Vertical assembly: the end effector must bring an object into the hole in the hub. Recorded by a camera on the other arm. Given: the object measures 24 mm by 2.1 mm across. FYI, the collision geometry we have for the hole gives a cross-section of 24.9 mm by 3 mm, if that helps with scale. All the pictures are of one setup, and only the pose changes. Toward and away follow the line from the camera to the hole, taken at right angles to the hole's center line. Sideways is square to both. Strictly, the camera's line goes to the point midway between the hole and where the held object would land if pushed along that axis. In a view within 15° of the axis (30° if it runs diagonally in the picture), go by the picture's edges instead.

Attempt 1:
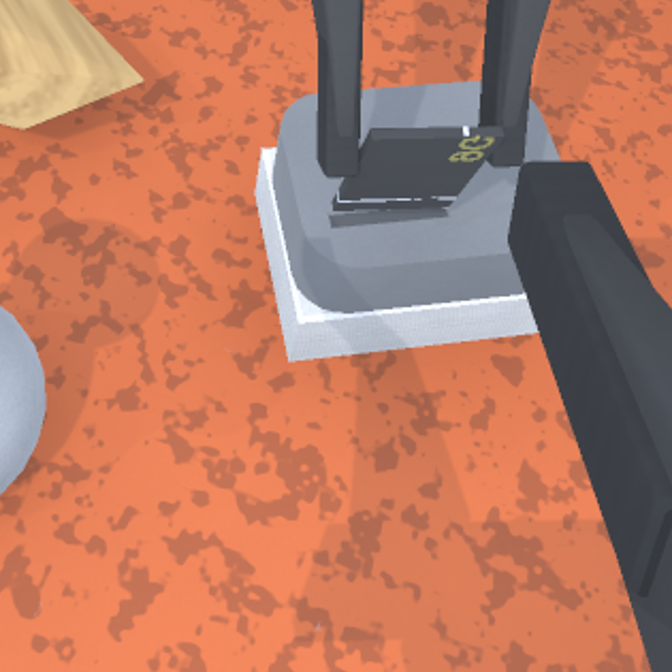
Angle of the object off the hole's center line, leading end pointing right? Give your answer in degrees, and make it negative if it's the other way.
-7
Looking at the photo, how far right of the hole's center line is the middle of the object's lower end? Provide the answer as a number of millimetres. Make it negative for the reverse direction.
-0.5
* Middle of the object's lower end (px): x=390, y=205
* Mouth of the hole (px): x=389, y=214
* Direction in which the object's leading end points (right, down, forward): [-0.14, 0.45, 0.88]

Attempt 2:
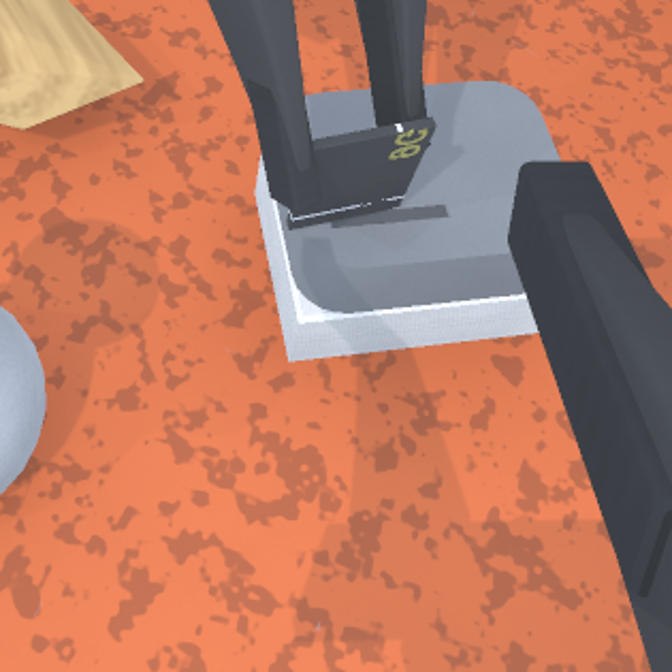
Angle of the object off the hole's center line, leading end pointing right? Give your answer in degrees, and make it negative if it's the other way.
-2
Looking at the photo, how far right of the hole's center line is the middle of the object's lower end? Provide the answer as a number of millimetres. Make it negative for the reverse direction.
-9.1
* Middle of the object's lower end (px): x=342, y=214
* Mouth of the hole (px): x=389, y=214
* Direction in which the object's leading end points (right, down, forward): [-0.09, 0.52, 0.85]

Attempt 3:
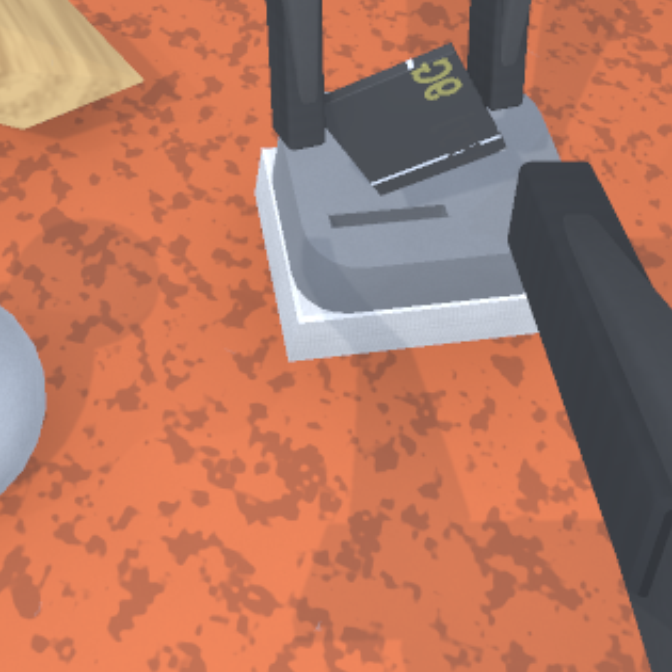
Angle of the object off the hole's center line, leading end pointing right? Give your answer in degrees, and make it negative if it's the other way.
26
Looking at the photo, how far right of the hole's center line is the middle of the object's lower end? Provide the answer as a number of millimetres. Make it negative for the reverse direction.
6.2
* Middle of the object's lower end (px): x=441, y=168
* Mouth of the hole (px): x=389, y=214
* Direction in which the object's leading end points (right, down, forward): [0.45, 0.47, 0.76]

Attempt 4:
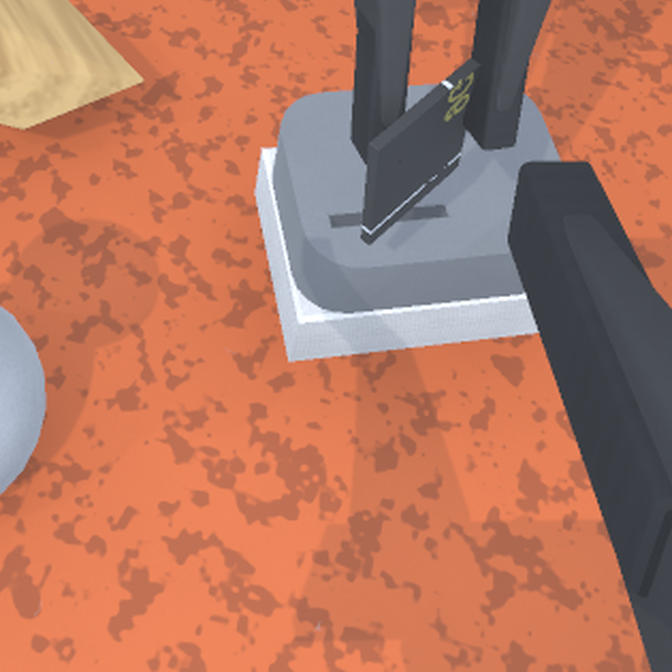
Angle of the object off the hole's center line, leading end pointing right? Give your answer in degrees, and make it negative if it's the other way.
6
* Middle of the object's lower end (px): x=410, y=202
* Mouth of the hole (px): x=389, y=214
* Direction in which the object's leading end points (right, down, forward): [0.05, 0.55, 0.83]

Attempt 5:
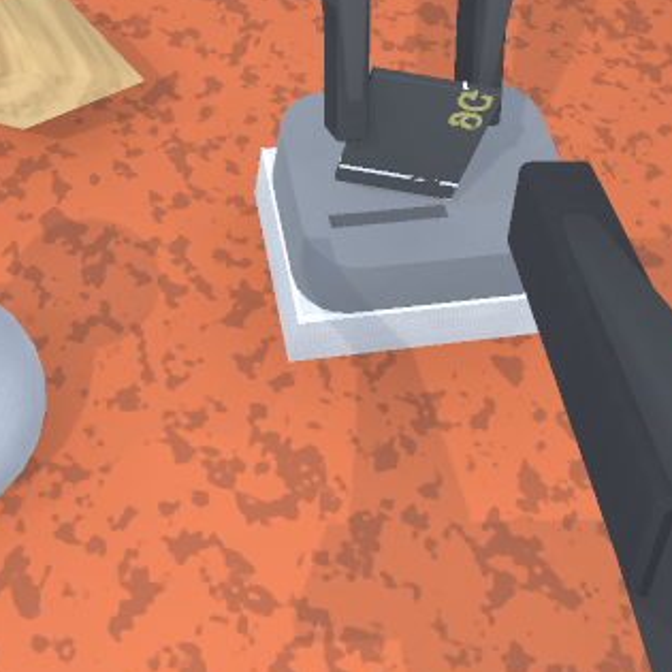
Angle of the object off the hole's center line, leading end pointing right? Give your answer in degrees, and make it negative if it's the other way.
-3
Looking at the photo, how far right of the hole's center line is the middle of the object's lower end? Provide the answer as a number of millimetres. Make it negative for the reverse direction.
-1.3
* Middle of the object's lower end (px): x=392, y=186
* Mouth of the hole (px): x=389, y=214
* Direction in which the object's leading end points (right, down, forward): [-0.14, 0.63, 0.76]
